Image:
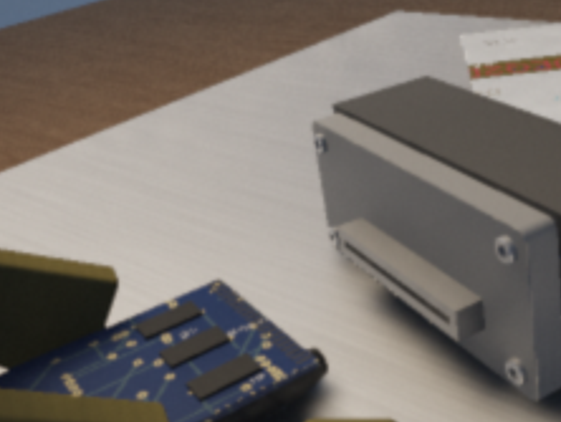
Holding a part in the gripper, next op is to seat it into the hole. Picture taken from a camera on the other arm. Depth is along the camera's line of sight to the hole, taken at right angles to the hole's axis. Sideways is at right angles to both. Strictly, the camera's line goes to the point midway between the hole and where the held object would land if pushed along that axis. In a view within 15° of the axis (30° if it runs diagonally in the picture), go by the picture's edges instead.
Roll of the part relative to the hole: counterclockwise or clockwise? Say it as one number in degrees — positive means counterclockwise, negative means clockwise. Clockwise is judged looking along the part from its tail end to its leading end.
0
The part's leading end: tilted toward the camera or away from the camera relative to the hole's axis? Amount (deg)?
Away, 4°
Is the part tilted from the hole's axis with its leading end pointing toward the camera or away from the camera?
Away
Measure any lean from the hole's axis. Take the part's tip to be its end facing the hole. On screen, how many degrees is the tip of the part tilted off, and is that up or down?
3°, up
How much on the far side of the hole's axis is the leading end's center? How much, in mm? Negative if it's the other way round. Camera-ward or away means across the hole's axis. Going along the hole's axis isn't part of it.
4
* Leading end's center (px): x=265, y=317
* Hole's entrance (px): x=392, y=278
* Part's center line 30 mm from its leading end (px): x=133, y=379
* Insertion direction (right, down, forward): [0.85, -0.26, 0.46]
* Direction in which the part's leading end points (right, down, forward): [0.81, -0.28, 0.52]
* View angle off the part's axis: 71°
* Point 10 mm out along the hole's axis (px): x=354, y=294
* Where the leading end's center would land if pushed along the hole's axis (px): x=381, y=269
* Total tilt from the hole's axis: 4°
